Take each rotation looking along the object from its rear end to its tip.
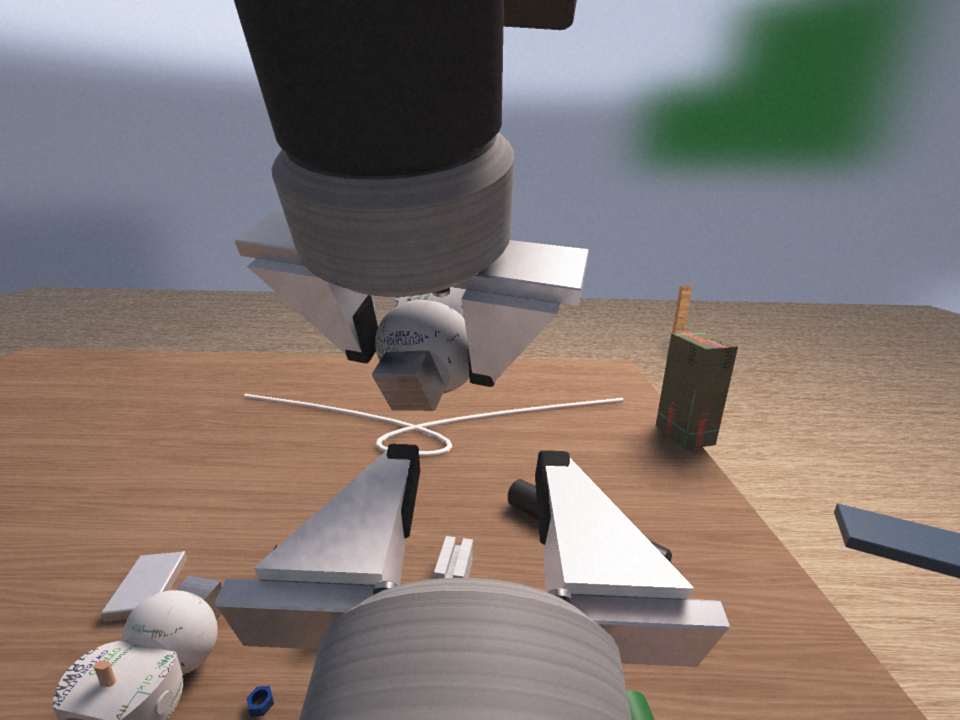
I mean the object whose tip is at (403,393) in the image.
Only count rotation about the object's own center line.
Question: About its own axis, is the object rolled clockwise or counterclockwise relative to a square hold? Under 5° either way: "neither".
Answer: clockwise

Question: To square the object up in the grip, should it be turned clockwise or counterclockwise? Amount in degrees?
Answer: counterclockwise, 16°
